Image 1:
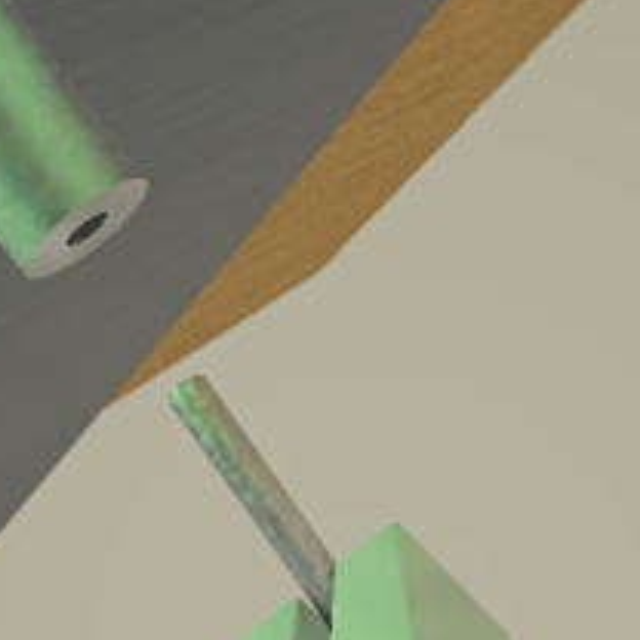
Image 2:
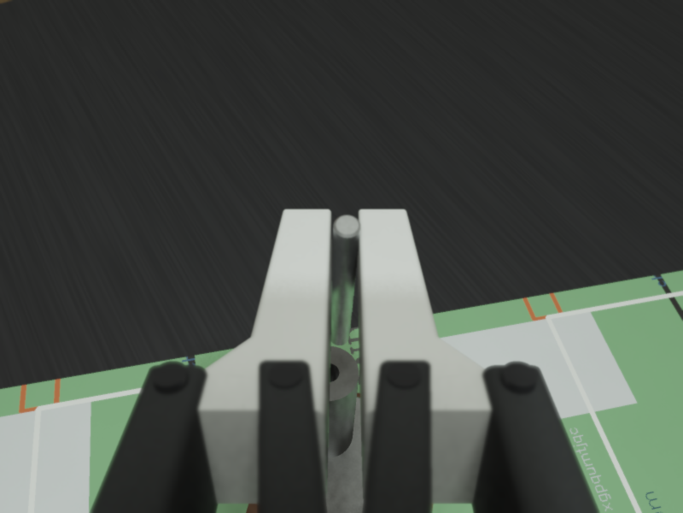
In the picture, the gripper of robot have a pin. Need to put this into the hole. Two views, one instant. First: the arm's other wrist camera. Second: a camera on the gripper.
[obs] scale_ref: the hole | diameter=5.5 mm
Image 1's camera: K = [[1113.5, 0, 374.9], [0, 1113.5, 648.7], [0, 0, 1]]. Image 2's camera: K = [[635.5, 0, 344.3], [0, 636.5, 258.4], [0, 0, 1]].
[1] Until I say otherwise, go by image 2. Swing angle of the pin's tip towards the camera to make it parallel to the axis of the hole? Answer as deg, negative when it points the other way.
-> 6.0

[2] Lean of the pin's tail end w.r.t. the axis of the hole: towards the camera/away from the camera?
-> towards

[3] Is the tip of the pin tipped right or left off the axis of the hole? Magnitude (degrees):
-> left, 0.6°

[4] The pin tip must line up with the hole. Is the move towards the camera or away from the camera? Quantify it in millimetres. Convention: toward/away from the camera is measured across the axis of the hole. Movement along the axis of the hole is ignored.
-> towards, 0.6 mm
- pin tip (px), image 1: (184, 385)
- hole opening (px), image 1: (86, 229)
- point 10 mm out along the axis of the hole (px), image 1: (147, 308)
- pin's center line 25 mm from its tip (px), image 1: (316, 572)
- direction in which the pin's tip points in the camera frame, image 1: [-0.58, -0.81, -0.08]
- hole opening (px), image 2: (328, 372)
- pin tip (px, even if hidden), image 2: (339, 336)
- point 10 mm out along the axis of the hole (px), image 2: (329, 355)
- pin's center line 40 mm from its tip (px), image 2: (345, 253)
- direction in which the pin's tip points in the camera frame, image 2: [-0.04, 0.51, 0.86]
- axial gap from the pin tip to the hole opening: 18.5 mm
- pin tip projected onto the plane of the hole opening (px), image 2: (337, 370)
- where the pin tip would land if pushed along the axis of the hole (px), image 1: (74, 244)

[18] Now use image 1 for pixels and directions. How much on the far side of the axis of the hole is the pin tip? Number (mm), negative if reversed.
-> 1.4

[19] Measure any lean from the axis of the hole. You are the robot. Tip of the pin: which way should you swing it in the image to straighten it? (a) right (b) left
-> b

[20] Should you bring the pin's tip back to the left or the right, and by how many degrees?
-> The left, 2.7°
